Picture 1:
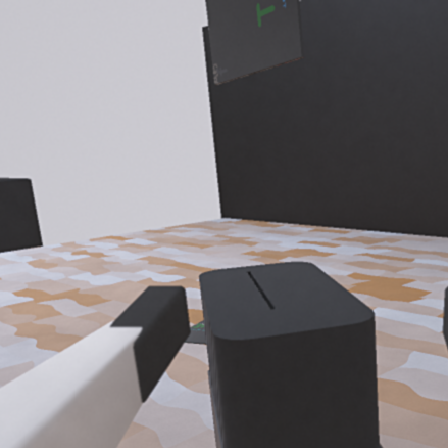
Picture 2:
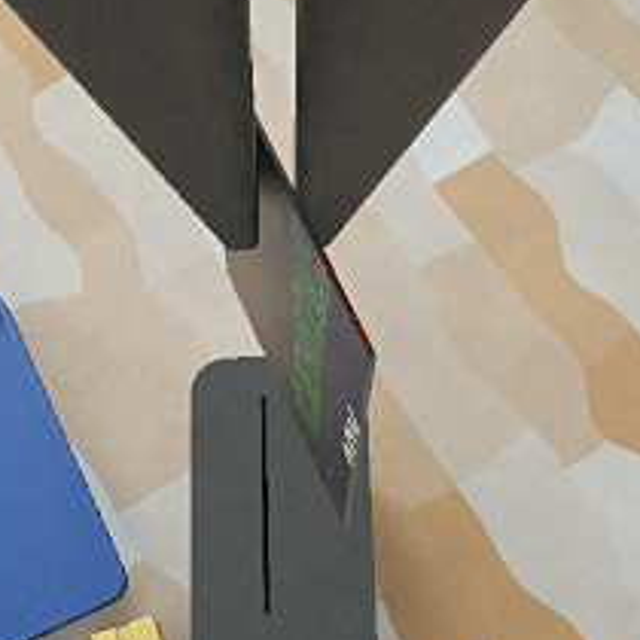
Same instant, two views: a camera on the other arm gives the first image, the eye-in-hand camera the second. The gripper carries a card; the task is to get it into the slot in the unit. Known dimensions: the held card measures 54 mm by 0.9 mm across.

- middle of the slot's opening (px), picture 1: (259, 287)
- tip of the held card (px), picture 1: (254, 72)
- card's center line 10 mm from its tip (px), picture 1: (251, 39)
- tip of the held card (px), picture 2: (285, 394)
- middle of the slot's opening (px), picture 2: (265, 501)
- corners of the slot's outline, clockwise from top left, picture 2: (261, 399), (265, 399), (269, 608), (264, 608)
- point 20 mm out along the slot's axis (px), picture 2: (263, 484)
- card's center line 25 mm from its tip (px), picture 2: (283, 346)
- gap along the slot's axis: 0.069 m
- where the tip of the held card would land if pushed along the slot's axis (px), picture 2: (286, 473)
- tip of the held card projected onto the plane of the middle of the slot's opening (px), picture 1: (271, 281)
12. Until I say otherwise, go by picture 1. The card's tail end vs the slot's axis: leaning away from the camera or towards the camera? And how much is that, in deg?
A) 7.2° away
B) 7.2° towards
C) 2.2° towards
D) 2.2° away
D
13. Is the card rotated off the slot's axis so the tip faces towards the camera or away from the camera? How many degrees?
2.2° towards
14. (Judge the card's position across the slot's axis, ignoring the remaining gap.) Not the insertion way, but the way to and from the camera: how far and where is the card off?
8 mm too far from the camera
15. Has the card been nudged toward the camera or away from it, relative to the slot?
Away from it
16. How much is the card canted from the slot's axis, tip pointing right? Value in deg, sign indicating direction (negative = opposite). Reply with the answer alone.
1.0
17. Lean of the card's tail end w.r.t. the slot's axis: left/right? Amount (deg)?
1.0° left
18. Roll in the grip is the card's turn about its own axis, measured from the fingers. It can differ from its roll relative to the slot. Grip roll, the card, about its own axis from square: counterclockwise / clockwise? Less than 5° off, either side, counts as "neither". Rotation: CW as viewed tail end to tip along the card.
counterclockwise
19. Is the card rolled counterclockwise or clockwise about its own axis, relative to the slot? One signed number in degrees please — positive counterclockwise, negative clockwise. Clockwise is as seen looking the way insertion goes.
22.4
